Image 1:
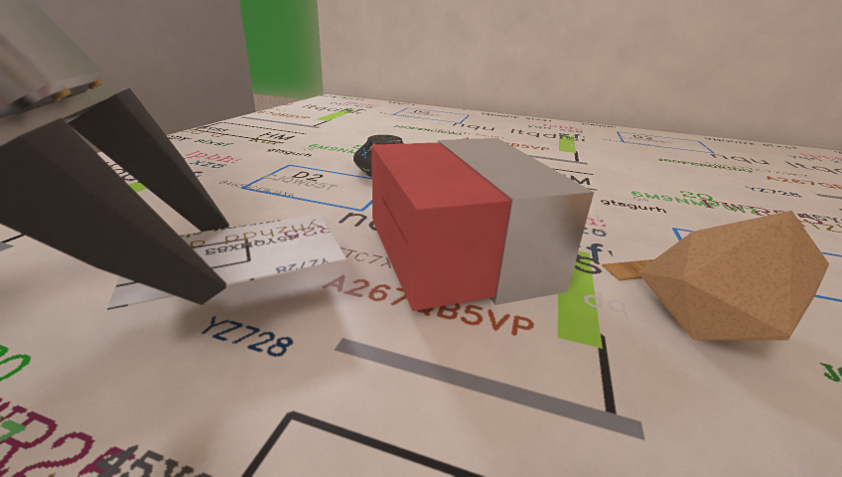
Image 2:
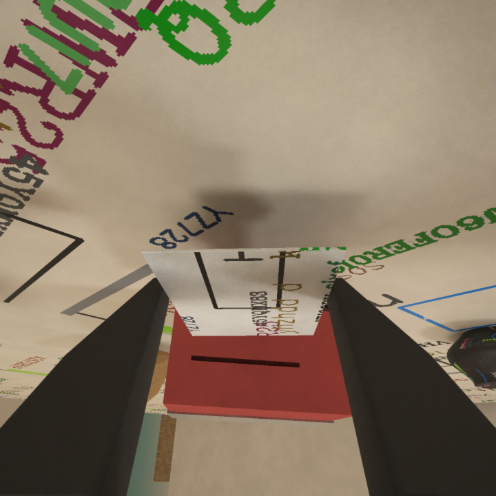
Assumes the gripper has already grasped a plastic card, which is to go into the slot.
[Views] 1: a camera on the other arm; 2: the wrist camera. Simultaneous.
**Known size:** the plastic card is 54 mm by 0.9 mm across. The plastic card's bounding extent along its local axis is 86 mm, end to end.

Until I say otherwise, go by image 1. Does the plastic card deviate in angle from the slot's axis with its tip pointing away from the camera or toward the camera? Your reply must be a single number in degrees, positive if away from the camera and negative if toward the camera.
7

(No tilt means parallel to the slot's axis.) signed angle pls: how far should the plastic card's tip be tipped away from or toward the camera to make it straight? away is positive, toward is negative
-7°

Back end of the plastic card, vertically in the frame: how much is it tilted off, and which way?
4°, down

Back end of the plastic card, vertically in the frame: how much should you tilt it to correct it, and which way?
4°, up

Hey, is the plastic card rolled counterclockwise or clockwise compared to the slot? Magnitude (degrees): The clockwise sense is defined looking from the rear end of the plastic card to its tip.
3° counterclockwise

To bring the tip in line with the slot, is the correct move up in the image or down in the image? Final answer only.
up

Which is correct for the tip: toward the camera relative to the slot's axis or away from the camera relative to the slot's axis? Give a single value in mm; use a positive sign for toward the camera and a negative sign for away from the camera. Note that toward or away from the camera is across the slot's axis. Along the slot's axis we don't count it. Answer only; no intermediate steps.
-2.6
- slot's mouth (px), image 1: [393, 217]
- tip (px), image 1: [332, 234]
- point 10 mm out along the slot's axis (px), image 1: [373, 219]
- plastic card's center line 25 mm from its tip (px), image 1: [279, 243]
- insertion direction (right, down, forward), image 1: [0.95, -0.10, 0.30]
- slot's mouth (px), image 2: [245, 361]
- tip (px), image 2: [252, 334]
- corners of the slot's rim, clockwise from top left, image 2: [191, 355], [299, 362], [299, 367], [190, 360]
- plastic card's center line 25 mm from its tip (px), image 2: [250, 318]
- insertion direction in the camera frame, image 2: [-0.10, 0.43, 0.90]
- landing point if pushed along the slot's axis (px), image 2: [246, 349]
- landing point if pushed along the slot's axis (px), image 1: [393, 228]
